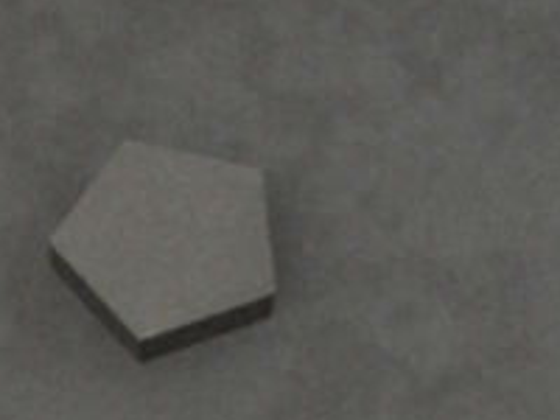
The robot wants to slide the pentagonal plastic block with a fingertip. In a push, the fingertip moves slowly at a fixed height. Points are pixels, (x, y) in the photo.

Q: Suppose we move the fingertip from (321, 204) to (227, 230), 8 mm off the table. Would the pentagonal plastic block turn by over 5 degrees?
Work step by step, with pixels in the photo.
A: In the photo, it goes mostly left.
The center of mass is at (169, 247).
The push's line passes through the center of mass.
Pushing left, through the center of mass, slides it with almost no turn.
Answer: No
